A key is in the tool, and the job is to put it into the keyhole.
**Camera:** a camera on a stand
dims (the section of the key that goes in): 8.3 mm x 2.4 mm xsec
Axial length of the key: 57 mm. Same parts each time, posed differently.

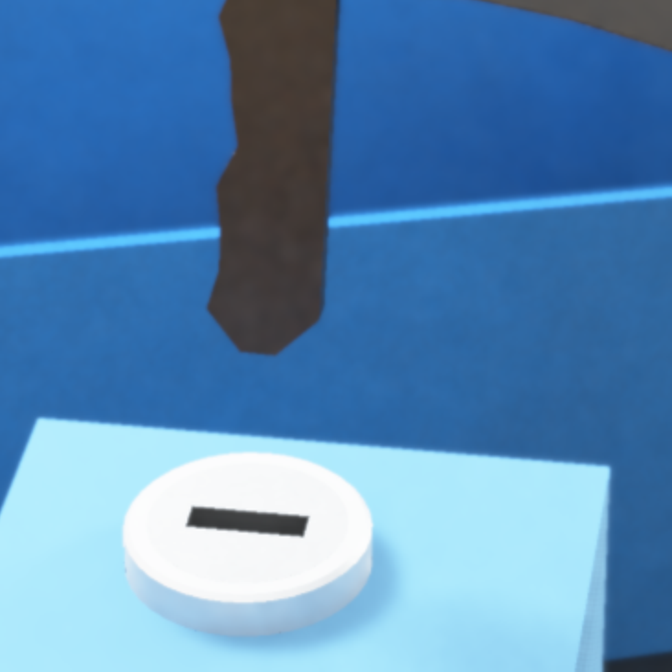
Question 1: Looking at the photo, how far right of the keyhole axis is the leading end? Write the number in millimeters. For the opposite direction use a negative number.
1.2
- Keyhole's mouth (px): (247, 522)

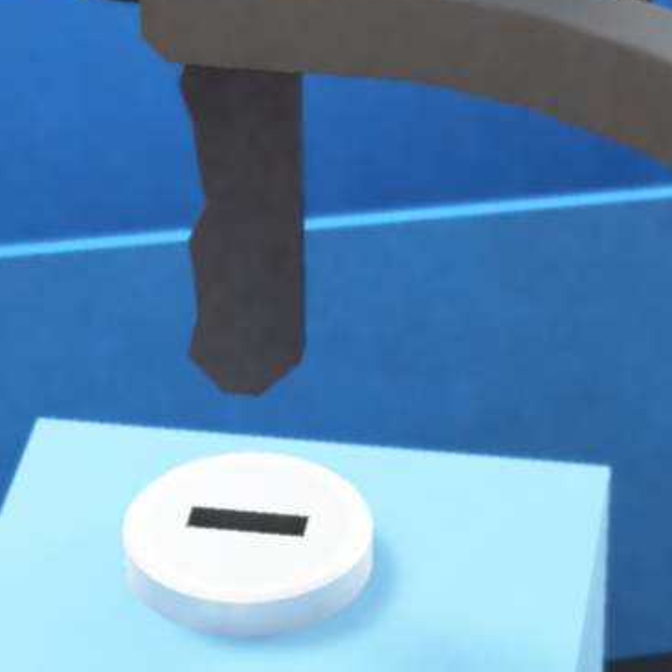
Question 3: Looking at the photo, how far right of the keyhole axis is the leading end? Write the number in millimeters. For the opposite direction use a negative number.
0.0
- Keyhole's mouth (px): (247, 522)

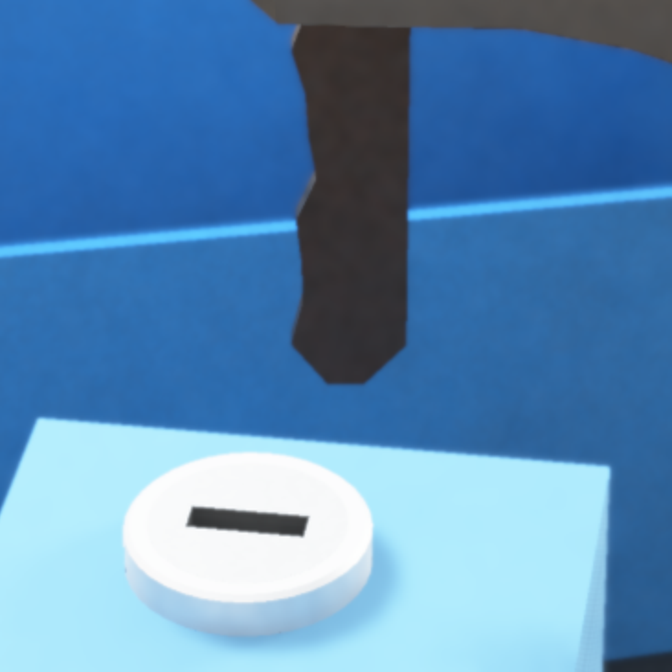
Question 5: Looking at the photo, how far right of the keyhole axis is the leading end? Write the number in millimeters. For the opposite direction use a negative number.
7.0
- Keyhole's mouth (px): (247, 522)

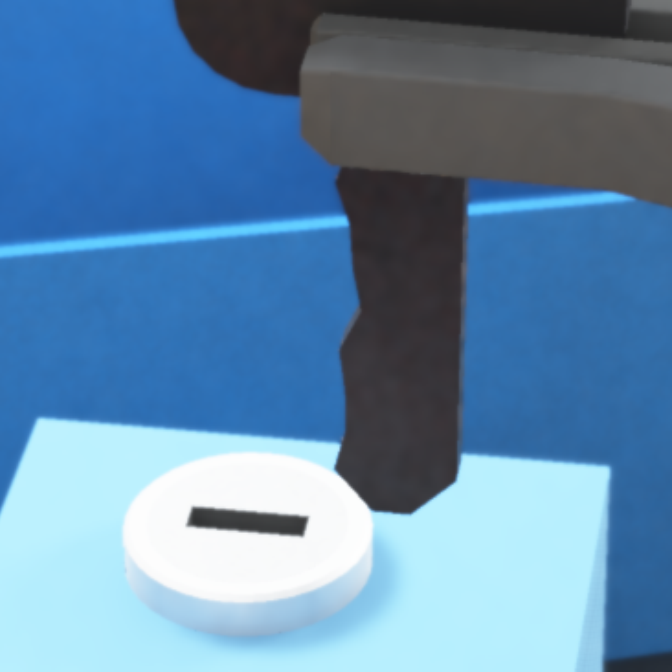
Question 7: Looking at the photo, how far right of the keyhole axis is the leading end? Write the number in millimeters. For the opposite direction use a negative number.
9.8
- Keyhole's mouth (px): (247, 522)

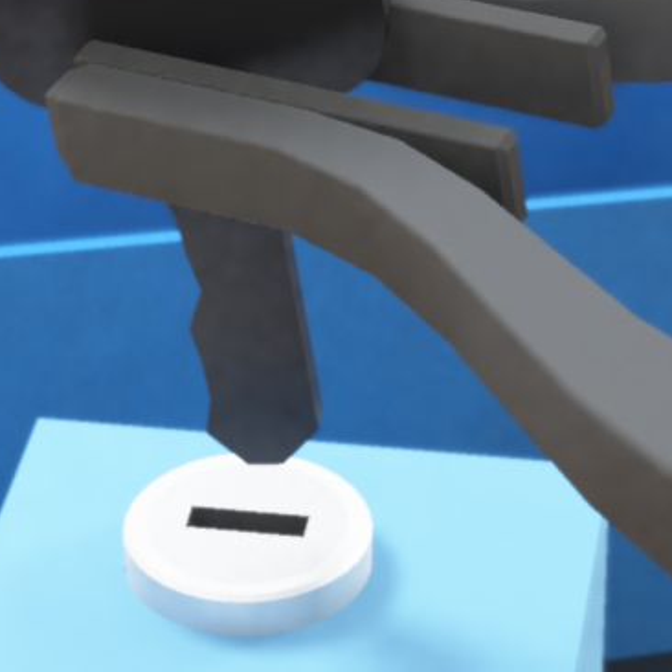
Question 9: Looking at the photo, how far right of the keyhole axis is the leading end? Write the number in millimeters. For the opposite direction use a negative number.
1.6
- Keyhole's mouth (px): (247, 522)

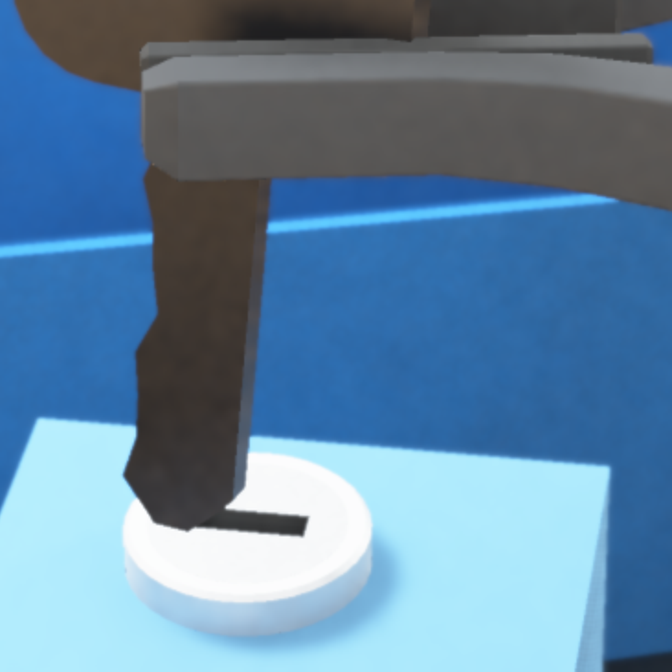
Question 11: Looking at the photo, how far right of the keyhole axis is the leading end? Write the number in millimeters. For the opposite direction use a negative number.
-4.8
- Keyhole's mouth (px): (247, 522)

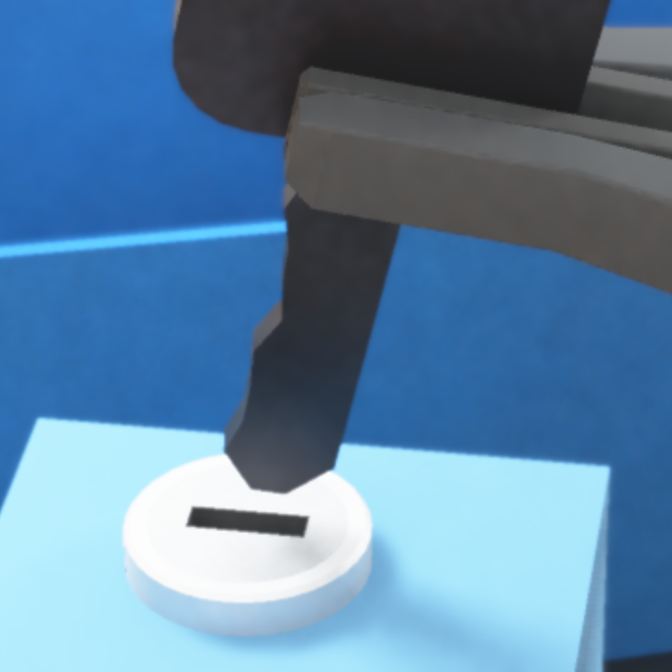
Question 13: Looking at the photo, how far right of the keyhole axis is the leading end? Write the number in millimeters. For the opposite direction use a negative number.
1.5
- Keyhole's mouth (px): (247, 522)

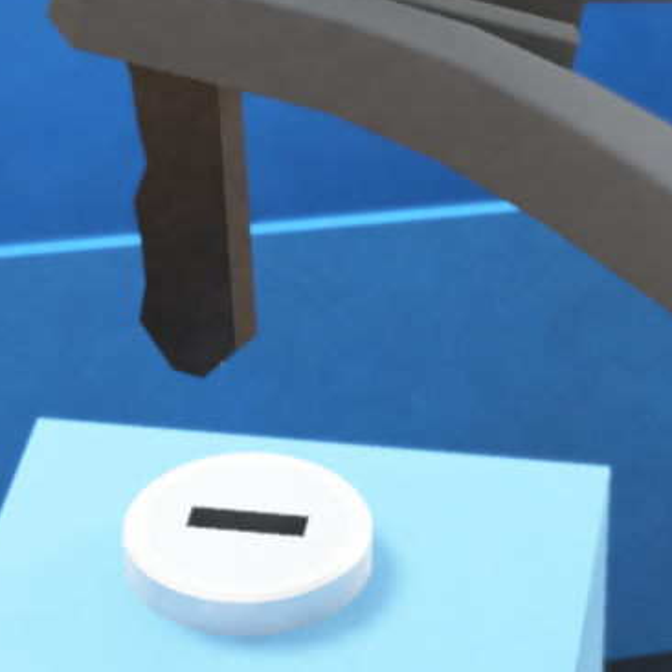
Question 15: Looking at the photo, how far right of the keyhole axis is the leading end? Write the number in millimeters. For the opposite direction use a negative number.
-3.1
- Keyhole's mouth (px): (247, 522)
